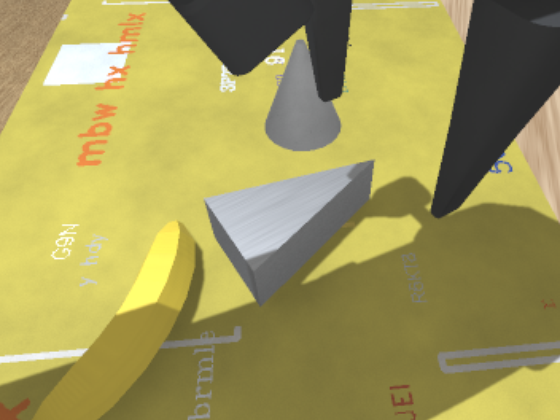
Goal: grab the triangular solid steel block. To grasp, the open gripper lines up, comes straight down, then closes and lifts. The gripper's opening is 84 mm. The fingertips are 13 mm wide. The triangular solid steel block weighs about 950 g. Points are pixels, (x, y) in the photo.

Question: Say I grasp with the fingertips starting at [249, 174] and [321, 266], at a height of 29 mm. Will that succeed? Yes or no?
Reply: Yes
